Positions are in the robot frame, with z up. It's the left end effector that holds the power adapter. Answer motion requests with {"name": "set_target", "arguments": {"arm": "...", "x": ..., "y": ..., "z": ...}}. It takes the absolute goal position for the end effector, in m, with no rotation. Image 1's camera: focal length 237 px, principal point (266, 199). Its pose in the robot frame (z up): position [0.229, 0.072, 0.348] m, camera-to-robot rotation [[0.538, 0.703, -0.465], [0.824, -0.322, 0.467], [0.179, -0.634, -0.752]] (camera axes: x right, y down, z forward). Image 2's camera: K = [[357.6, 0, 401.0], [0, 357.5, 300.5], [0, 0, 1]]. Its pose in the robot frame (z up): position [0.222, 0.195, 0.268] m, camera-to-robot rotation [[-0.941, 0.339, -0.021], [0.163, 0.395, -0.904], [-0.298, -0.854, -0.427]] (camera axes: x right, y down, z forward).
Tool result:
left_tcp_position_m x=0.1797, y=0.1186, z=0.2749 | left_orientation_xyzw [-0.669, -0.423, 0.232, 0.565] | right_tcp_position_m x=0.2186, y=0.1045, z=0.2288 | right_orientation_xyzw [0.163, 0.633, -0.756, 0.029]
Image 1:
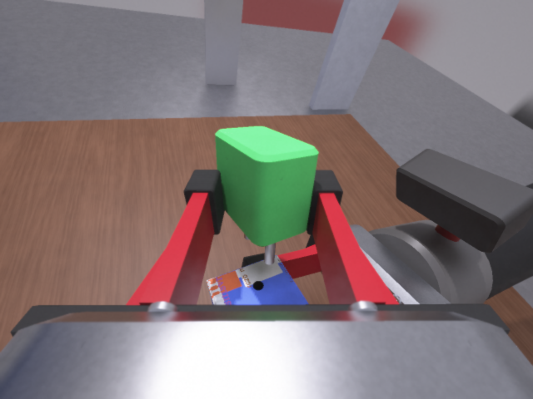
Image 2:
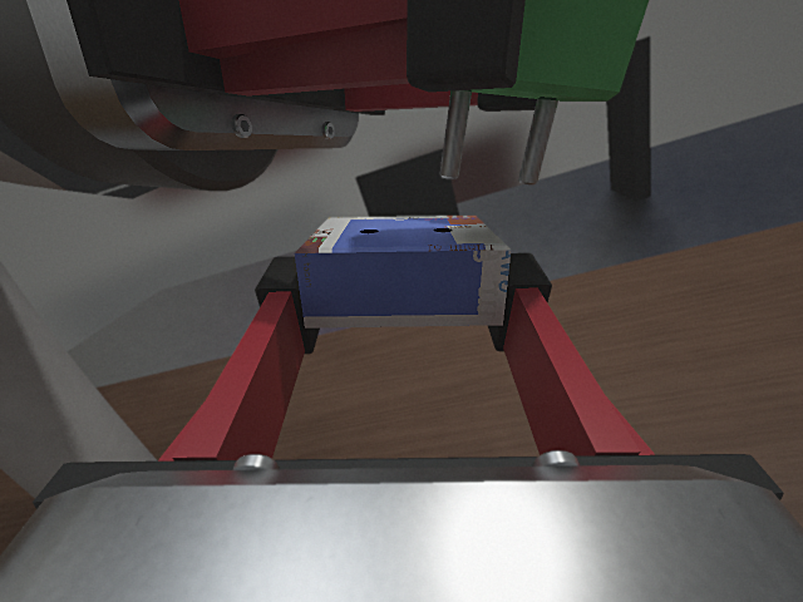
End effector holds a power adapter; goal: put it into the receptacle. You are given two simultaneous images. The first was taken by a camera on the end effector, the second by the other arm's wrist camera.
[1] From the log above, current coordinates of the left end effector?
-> x=0.1797, y=0.1186, z=0.2749
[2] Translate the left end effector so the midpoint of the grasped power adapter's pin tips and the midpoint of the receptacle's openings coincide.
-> {"name": "set_target", "arguments": {"arm": "left", "x": 0.2008, "y": 0.1113, "z": 0.2683}}
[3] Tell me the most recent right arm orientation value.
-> [0.163, 0.633, -0.756, 0.029]
